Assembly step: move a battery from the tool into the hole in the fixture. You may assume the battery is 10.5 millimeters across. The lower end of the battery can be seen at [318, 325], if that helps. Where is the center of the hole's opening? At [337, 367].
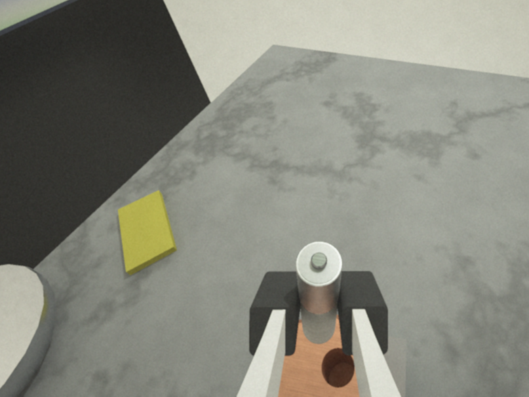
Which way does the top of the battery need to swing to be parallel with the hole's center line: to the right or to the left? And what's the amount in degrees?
left, 8 deg

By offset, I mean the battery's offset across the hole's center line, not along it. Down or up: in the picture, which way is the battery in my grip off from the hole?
up

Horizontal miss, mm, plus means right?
-2 mm
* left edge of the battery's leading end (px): [303, 325]
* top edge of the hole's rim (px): [337, 347]
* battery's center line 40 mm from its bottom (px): [319, 270]
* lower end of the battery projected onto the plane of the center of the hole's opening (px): [331, 354]
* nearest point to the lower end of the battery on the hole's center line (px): [326, 340]
